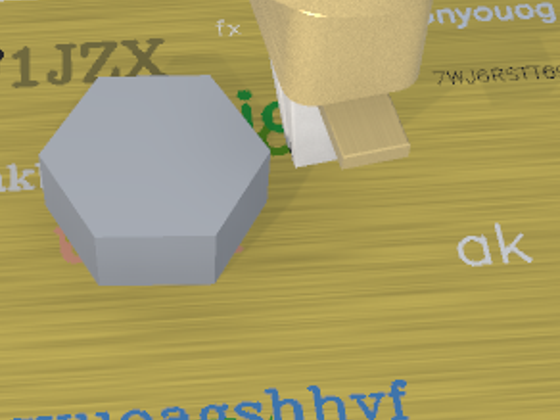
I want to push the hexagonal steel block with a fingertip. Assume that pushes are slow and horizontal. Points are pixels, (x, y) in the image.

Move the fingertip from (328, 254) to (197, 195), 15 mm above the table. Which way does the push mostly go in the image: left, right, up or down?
left

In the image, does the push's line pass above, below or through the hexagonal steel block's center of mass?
Through it

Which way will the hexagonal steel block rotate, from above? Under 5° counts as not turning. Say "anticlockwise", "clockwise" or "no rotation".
no rotation
